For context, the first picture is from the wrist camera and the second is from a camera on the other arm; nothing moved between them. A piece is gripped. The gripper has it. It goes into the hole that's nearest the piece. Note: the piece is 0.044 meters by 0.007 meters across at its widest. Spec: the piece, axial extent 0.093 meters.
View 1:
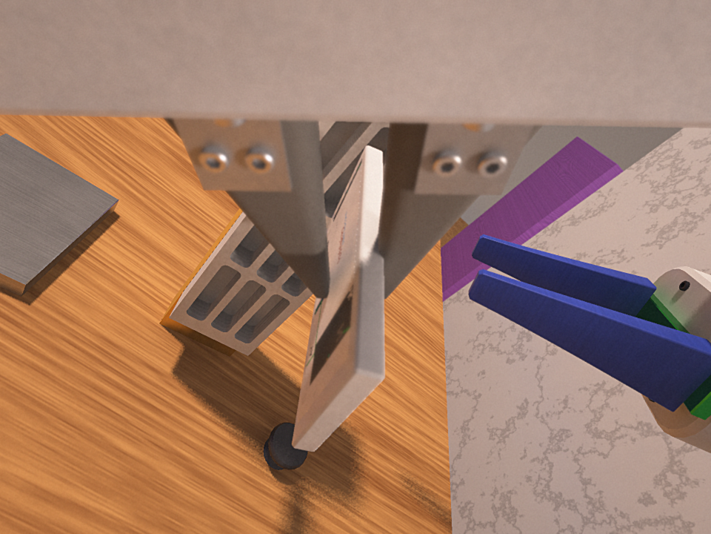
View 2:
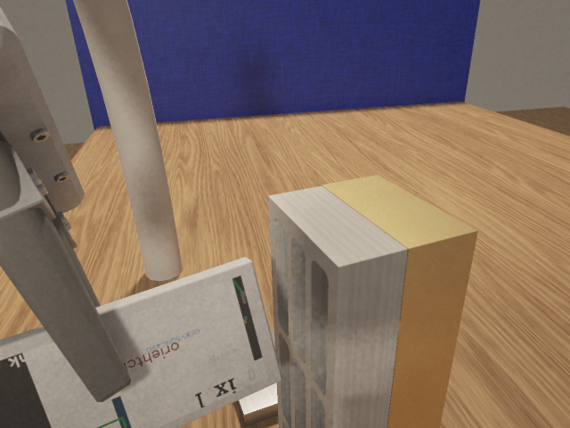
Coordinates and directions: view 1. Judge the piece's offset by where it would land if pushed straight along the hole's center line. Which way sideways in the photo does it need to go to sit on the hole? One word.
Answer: right
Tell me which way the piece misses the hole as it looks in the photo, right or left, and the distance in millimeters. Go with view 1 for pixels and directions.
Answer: Left, 1.4 millimeters
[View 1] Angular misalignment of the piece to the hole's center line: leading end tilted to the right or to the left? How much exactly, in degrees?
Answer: 1° right
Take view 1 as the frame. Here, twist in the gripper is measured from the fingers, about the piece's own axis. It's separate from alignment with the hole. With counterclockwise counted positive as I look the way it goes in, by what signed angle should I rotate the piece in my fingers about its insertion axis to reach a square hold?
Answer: 22°
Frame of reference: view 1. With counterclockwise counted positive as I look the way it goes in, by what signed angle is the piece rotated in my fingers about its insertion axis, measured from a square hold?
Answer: -22°
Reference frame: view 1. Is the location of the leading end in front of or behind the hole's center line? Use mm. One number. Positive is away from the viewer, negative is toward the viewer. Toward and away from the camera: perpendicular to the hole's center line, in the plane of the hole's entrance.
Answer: +2.1
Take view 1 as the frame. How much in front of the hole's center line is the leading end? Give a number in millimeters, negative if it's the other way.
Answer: -2.1
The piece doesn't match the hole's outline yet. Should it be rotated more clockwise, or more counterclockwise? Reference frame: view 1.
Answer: It should be rotated more clockwise.
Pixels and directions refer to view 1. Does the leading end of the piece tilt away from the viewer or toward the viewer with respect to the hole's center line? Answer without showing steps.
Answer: toward
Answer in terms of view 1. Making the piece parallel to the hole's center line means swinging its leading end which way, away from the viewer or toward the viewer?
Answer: away
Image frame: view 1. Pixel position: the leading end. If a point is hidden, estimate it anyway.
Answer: [352, 194]
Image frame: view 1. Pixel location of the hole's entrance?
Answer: [356, 176]
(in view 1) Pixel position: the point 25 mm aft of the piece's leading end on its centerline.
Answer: [348, 232]
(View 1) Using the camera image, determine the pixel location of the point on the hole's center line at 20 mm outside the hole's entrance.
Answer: [355, 198]
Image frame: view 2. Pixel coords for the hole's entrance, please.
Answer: [298, 303]
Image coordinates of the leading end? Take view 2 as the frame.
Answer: [265, 318]
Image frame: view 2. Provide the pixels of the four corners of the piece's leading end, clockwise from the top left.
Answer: [247, 258], [252, 261], [282, 377], [276, 370]
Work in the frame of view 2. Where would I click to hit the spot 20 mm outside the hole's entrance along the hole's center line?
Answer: [243, 318]
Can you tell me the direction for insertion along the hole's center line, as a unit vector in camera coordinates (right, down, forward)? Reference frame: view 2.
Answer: [0.92, -0.19, 0.34]
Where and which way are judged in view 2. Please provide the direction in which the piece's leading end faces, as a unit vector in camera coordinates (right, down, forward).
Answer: [0.90, -0.28, 0.33]
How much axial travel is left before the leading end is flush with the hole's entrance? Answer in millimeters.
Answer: 12.4 mm
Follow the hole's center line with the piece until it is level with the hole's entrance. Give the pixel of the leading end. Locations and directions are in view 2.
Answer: [298, 309]
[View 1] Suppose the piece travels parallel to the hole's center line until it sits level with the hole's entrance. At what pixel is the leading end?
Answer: [353, 180]
